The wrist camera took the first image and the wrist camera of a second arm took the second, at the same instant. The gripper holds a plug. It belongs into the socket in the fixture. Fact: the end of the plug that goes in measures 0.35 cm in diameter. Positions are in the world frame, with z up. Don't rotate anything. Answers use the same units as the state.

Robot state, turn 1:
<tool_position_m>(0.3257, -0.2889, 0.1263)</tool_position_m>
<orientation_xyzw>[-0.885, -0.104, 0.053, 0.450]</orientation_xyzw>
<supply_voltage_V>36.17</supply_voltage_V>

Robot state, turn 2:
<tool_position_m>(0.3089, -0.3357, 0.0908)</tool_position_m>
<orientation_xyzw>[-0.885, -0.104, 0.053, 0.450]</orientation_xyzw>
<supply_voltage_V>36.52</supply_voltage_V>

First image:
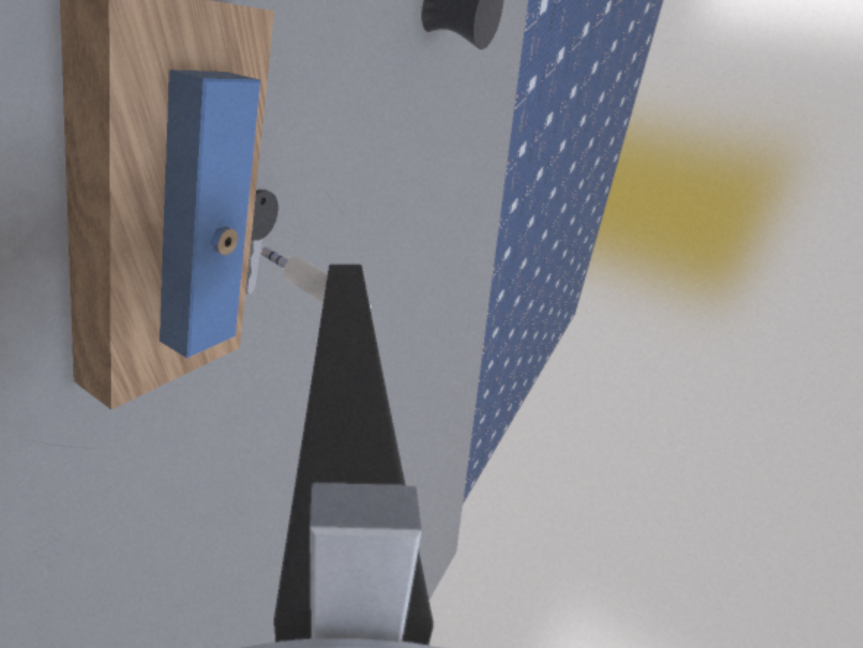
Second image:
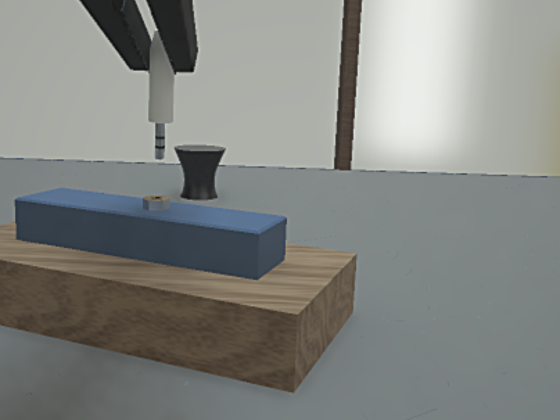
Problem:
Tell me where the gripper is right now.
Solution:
(0.3089, -0.3357, 0.0908)
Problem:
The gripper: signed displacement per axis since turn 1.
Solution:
(-0.0168, -0.0468, -0.0355)
